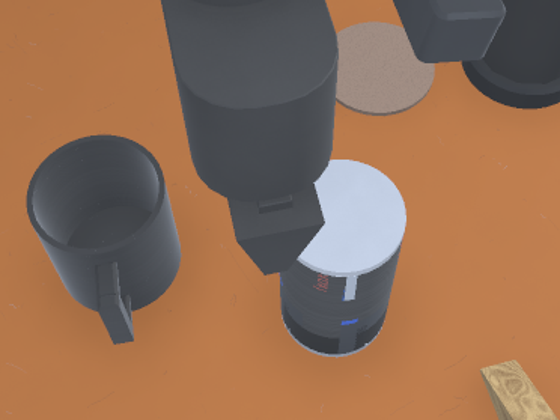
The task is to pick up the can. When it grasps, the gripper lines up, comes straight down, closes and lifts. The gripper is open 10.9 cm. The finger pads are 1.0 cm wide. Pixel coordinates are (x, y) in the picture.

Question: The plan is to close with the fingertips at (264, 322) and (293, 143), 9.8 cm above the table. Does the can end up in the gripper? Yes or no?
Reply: No
